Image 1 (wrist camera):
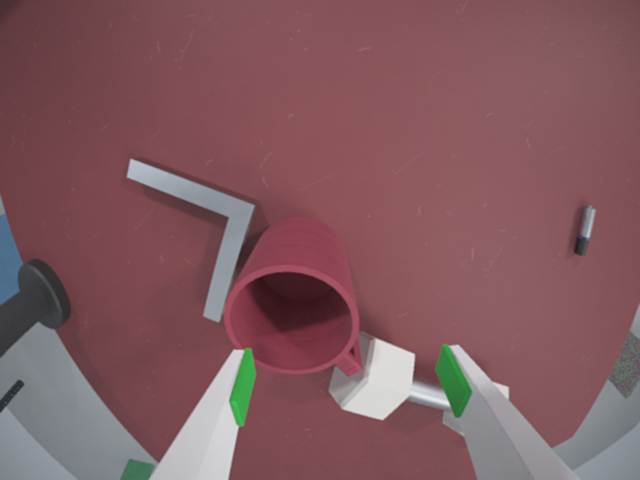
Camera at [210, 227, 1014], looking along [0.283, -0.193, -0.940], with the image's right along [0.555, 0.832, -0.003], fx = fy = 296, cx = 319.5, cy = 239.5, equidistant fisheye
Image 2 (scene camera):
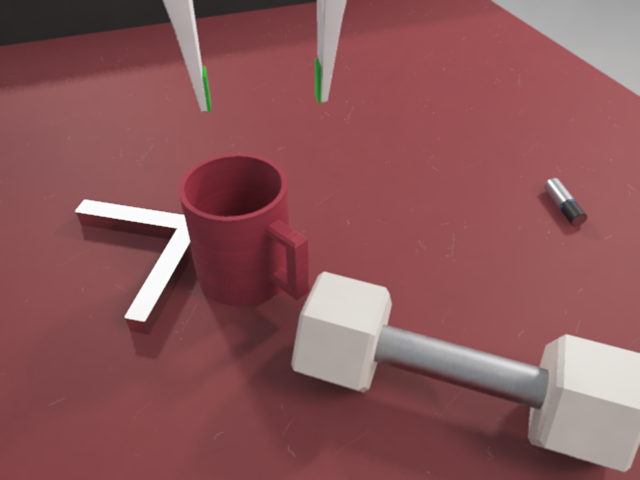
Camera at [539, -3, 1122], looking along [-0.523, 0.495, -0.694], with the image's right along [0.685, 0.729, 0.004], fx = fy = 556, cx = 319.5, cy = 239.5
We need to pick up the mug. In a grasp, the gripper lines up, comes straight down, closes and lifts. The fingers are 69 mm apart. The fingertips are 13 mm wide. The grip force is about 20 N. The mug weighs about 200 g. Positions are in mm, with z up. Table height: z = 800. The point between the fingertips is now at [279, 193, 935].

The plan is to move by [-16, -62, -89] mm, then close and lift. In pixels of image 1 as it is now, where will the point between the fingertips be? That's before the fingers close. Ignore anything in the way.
[245, 291]

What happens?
It's held firmly, and lifts cleanly.
